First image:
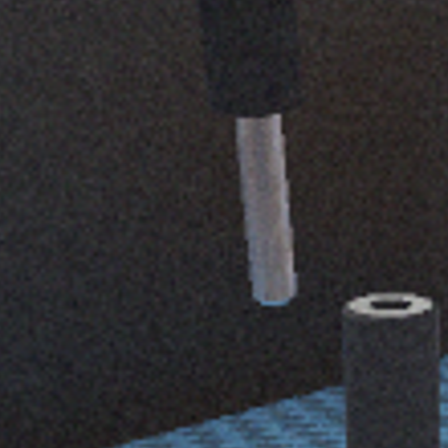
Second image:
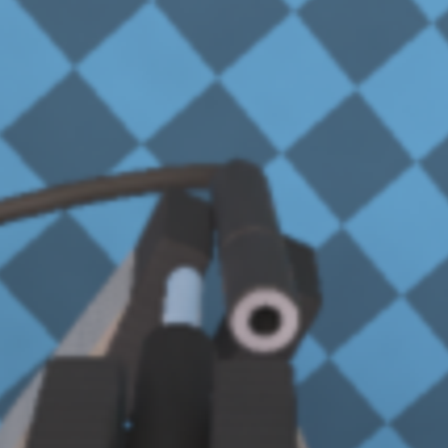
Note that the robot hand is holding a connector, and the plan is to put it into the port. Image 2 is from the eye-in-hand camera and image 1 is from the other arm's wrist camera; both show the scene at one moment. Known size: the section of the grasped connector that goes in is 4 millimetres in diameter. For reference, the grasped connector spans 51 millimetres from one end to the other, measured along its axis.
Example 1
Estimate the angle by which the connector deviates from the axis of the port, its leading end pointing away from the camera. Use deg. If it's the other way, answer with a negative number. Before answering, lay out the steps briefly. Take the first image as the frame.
If it were straight, the connector would be seen about 76° from end-on
It's seen about 71° from end-on
Its back end leans 76 - 71 = 5° towards the camera, so its leading end points away from the camera
Final answer: 5
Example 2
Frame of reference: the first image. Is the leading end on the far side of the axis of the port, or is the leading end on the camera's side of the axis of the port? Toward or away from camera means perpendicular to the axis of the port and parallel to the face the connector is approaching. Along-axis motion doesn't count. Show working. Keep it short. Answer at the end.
The first image: leading end at x=275, y=300, port at x=390, y=305
The second image: leading end at x=185, y=281, port at x=265, y=320
Let g be the gap along the axis, d the offset away from the first image's camera, and s the offset to the right in the first image
s ≈ -10.7 mm
In the first image it looks 0.6 mm out along the axis: 0.97 g + 0.25 d + 0.01 s = 0.6
In the second image it looks -6.3 mm out along the axis: 0.4 g - 0.79 d + 0.47 s = -6.3
Solving: g = 0.3 mm, d = 1.7 mm
Final answer: far side
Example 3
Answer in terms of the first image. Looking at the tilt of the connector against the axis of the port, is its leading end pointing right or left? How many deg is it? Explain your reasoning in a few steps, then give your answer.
Leading end at x=275, y=300
20 mm back along its center line: x=254, y=83
If it were straight, that would be at x=264, y=79
The difference has a component of 9.3 px left
At about 11.48 px/mm, that's 9.3 / 11.48 = 0.8 mm
Its back end leans asin(0.8 / 20) = 2° that way, so its leading end points right
Final answer: right, 2°
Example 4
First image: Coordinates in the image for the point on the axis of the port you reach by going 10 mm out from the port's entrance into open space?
x=388, y=197
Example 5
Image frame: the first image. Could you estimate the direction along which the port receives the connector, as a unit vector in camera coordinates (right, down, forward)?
[0.00, 0.93, 0.37]
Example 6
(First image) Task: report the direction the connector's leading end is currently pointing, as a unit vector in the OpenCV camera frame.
[0.03, 0.89, 0.46]
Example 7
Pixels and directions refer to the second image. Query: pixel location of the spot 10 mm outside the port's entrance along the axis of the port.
x=272, y=355
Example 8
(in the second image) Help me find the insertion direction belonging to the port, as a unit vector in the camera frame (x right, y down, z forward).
[-0.08, -0.39, 0.92]
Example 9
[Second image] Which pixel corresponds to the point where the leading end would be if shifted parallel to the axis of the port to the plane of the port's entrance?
x=185, y=280
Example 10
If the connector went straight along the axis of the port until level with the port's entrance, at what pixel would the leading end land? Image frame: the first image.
x=275, y=302
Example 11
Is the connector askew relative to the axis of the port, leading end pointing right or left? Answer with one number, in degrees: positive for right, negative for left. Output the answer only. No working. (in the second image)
5
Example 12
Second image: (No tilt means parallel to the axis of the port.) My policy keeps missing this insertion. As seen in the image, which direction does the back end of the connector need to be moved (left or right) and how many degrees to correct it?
Right, 5 degrees
